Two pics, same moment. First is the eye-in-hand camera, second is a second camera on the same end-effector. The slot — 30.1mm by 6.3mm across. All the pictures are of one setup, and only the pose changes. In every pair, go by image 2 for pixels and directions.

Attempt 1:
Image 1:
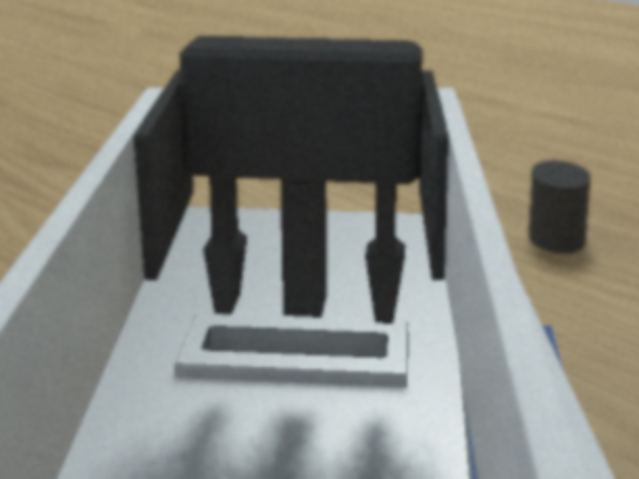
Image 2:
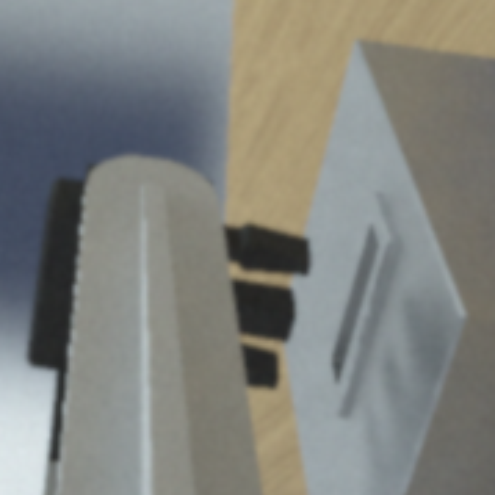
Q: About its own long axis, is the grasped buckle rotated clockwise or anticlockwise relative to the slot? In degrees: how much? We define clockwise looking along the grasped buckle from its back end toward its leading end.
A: clockwise, 2°
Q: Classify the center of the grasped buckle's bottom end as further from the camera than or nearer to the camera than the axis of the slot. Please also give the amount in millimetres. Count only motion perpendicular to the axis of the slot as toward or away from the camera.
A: nearer, 8 mm

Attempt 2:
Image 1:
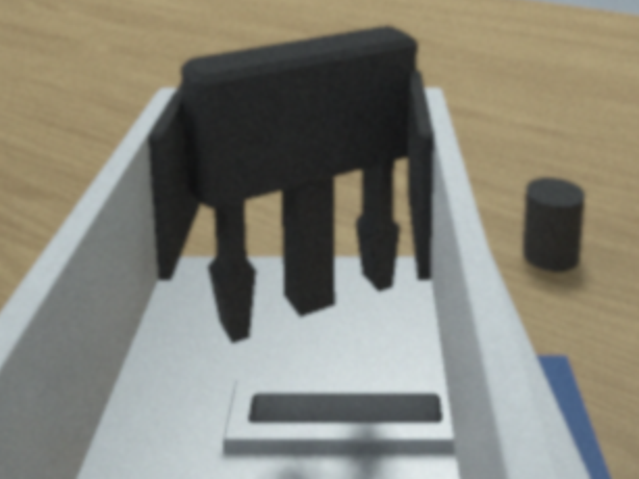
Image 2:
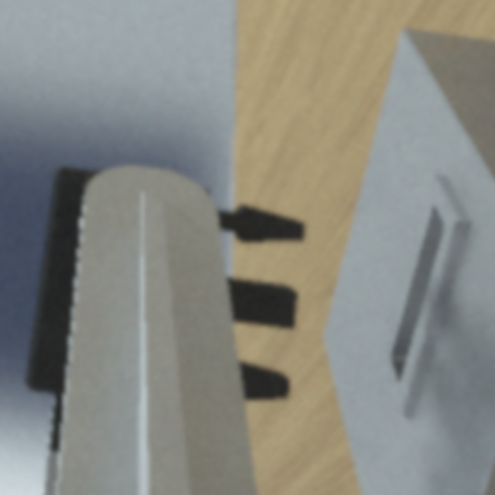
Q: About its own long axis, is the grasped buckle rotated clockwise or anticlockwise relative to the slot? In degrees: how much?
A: anticlockwise, 29°
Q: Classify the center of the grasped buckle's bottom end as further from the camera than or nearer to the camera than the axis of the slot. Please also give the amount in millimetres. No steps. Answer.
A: further, 3 mm

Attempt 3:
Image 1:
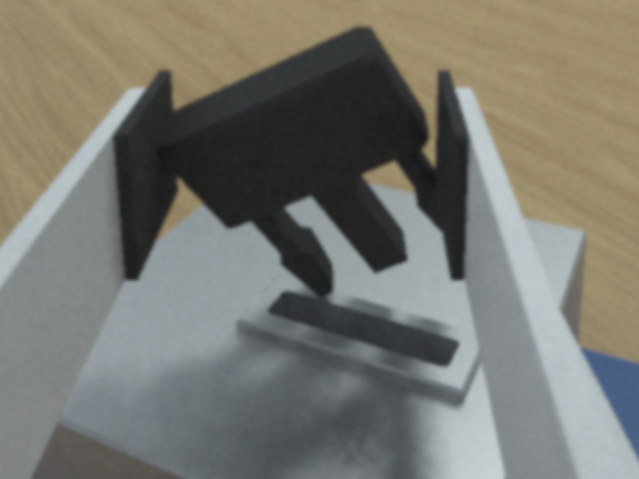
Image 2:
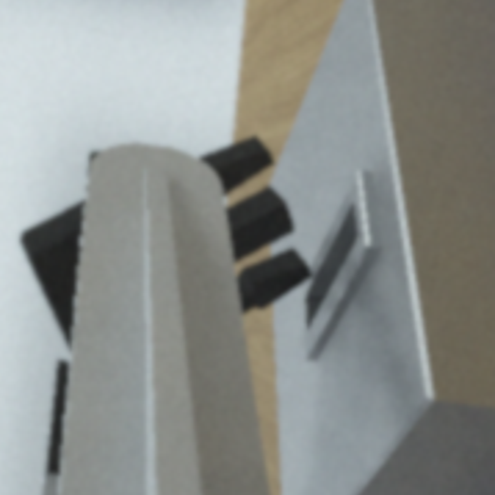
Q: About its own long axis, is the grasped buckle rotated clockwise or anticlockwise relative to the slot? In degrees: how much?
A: anticlockwise, 24°
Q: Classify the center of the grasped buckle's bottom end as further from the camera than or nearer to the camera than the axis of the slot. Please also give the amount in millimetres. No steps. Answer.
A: further, 4 mm

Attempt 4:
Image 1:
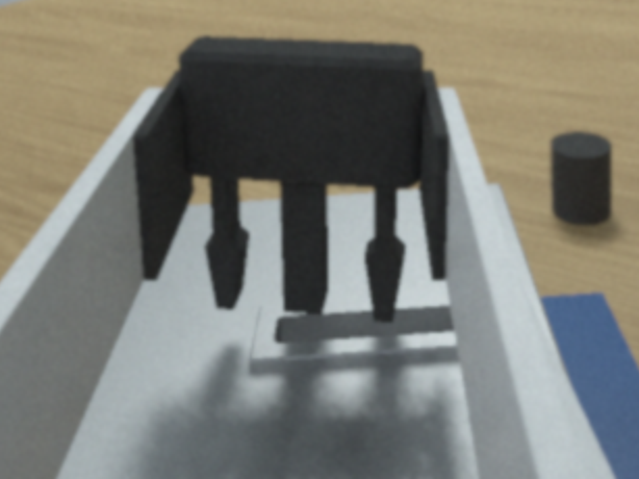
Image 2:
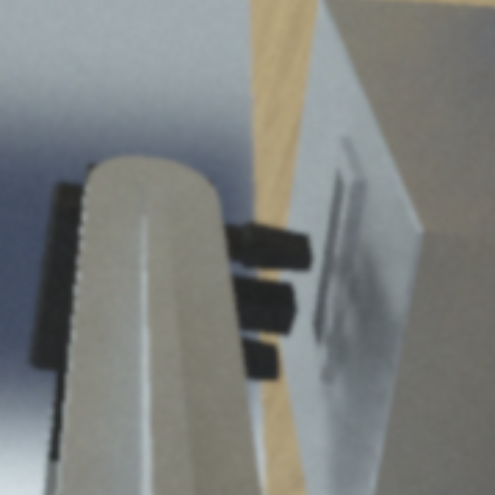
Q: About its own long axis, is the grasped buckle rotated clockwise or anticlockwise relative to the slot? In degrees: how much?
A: clockwise, 7°
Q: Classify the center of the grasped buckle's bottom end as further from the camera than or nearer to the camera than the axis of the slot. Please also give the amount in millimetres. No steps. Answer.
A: further, 6 mm

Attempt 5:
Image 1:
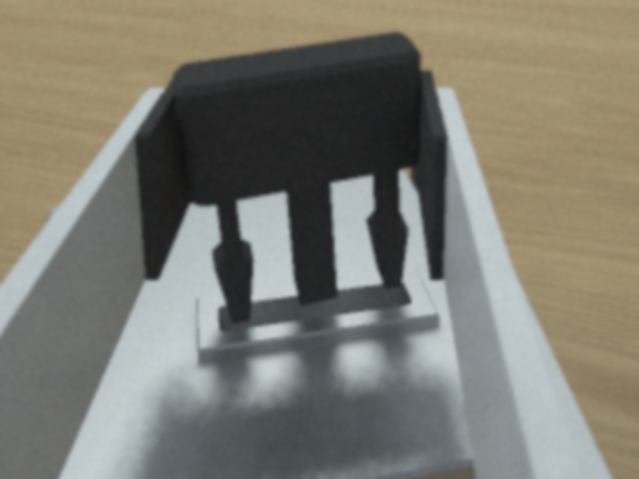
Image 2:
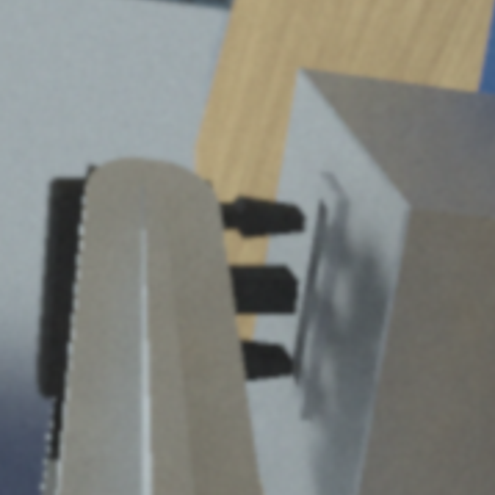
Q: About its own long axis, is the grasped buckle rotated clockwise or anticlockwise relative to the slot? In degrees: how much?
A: anticlockwise, 2°
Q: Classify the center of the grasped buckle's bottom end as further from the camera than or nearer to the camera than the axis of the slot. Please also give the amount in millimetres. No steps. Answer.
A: 0 mm
